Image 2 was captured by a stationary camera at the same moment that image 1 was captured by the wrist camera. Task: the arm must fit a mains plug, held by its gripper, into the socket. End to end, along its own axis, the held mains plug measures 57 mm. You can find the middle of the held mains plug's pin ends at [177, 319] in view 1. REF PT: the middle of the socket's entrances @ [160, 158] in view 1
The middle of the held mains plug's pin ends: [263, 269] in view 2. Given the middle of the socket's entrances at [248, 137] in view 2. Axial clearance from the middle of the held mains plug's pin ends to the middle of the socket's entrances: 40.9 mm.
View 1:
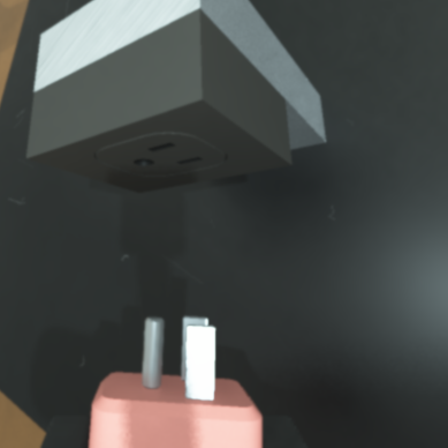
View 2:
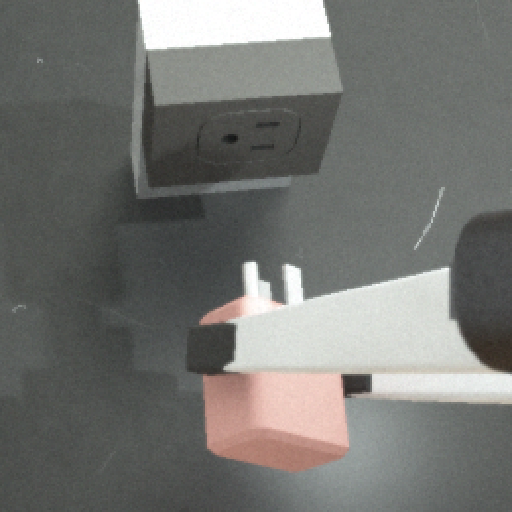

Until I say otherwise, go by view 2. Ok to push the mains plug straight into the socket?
No. Swing the mains plug's rear end 5° right, pivoting on its tip. Twist it 39° counterclockwise, as seen from its rear end. Shift the mains plug 3 mm right and 9 mm closer to the camera. Then guide it straight in.
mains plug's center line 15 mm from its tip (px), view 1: [175, 384]
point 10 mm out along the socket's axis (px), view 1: [160, 194]
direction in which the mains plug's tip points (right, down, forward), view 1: [0.06, -0.97, 0.22]
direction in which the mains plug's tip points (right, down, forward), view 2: [-0.04, -0.89, 0.46]
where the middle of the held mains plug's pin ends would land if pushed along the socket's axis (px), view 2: [242, 153]
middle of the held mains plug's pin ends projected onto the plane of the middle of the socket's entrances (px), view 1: [177, 167]
